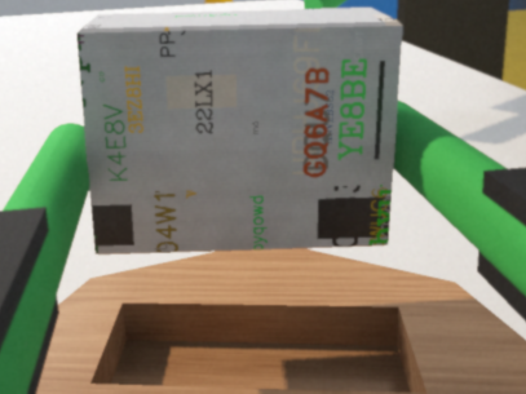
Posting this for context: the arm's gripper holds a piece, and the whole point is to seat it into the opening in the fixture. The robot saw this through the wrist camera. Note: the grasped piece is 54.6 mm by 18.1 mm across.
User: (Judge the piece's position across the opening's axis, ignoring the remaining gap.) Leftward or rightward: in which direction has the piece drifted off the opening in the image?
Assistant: Leftward
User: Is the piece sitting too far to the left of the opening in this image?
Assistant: Yes
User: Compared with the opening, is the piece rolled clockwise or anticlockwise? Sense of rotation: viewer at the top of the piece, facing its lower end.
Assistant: anticlockwise
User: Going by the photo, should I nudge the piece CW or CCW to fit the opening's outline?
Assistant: Nudge it 6.4° CW.
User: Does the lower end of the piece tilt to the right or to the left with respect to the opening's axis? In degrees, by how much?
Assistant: 1.4° left
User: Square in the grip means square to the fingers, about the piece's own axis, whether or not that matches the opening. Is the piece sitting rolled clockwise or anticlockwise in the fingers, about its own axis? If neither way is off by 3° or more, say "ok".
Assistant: clockwise
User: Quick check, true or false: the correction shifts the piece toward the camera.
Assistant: True
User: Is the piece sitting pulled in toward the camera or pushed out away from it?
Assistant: Pushed out away from the camera, 8 mm.
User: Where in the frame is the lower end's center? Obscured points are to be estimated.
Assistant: (239, 227)
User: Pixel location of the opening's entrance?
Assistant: (255, 342)
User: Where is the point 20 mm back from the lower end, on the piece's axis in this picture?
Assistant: (238, 134)
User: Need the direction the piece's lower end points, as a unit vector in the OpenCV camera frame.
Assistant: [0.02, 0.96, 0.27]
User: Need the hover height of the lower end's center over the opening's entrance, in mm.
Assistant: 21
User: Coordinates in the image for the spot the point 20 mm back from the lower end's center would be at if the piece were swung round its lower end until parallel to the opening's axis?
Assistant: (236, 134)
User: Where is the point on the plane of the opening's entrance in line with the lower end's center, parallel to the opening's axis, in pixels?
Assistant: (243, 317)
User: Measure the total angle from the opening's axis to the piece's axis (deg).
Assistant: 1.4
